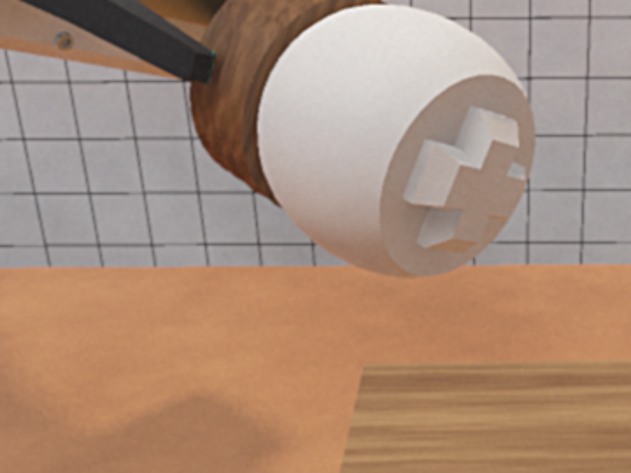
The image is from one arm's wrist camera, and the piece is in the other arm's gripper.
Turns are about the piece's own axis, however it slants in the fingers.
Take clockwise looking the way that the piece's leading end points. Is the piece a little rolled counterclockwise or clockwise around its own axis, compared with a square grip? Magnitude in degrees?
4.6° counterclockwise

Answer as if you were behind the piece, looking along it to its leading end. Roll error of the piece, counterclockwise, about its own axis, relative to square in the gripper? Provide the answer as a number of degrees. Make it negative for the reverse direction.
4.6

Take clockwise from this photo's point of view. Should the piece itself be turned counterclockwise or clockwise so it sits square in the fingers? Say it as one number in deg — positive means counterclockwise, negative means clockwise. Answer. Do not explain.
4.6
